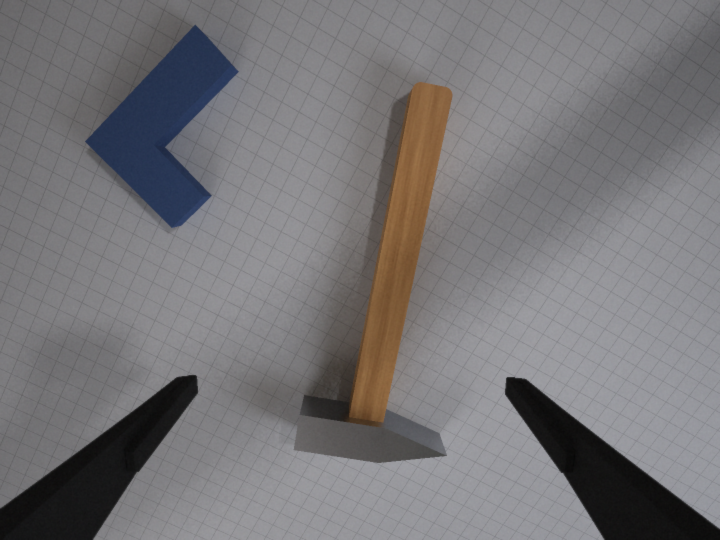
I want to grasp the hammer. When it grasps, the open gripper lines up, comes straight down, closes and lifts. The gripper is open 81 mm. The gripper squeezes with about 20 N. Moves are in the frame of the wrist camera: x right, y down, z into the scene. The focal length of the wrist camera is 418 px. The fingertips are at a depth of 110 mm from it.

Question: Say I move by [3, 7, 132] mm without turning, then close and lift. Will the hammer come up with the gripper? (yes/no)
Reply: yes
